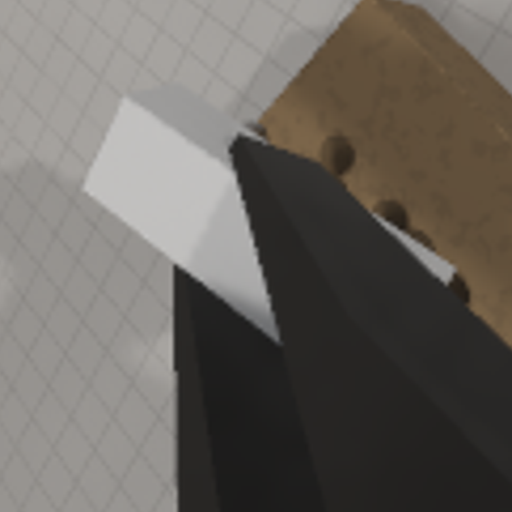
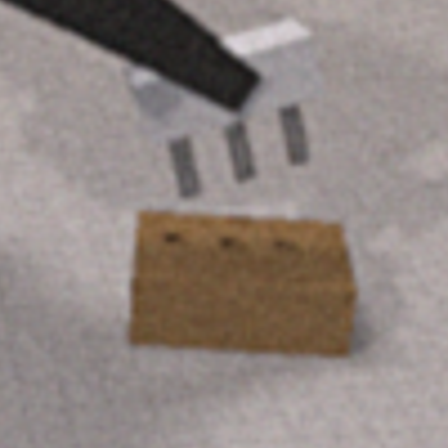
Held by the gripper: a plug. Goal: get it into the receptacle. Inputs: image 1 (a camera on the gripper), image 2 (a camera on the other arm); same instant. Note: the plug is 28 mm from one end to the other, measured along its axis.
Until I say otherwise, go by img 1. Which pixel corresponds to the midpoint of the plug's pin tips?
(329, 190)

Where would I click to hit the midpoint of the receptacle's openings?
(385, 220)

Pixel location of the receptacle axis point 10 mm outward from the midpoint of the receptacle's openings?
(345, 219)

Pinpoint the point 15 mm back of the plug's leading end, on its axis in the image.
(282, 214)

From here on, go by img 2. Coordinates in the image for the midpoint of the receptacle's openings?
(233, 239)

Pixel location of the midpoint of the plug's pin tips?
(246, 177)

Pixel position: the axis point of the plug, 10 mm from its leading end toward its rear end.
(236, 134)

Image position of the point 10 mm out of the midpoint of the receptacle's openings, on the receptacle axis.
(236, 197)

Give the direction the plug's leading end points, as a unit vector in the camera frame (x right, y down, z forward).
[0.27, 0.86, 0.43]

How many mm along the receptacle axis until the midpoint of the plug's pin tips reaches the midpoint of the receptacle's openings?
16.0 mm

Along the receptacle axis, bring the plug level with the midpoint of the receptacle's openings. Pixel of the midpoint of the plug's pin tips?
(240, 247)

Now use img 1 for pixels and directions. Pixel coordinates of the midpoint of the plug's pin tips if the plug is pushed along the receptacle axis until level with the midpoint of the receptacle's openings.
(396, 194)

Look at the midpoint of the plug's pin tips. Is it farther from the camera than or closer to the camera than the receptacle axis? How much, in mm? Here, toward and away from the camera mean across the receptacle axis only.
1.7 mm closer

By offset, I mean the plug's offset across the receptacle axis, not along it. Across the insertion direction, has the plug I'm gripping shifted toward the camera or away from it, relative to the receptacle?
It has shifted toward the camera.

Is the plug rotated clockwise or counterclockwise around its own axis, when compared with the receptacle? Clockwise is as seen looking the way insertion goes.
counterclockwise

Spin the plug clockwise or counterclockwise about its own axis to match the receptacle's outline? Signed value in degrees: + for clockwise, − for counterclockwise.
13

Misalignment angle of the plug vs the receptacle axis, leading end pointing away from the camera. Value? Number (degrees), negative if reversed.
12

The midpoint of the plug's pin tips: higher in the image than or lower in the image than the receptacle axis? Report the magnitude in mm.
3.6 mm higher

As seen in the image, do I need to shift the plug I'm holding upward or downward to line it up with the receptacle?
downward

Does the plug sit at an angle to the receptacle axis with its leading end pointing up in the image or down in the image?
up

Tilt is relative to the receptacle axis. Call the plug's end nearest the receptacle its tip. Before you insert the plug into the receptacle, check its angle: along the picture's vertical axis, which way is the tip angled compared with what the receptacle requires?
Up
